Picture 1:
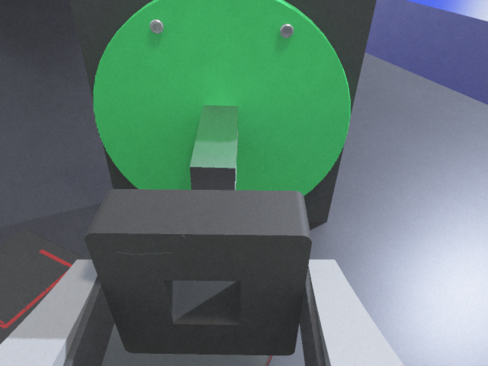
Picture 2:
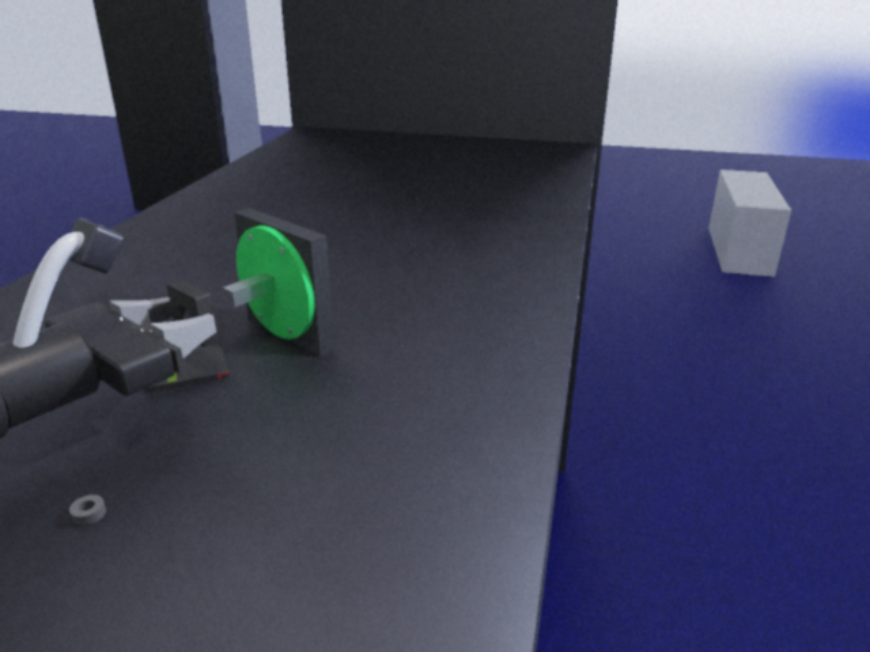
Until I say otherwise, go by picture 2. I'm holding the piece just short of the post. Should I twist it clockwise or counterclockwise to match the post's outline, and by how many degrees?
Clockwise, 2 degrees.
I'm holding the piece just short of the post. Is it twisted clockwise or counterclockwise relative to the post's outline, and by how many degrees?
Counterclockwise, 2 degrees.
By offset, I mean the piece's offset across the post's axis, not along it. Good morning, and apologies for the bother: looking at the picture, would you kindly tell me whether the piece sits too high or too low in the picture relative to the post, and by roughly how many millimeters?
Too low, by 1.7 mm
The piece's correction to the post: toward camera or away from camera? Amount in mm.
Away from camera, 0.6 mm.
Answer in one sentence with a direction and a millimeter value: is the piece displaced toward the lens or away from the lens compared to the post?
It is displaced 0.6 mm toward the lens.
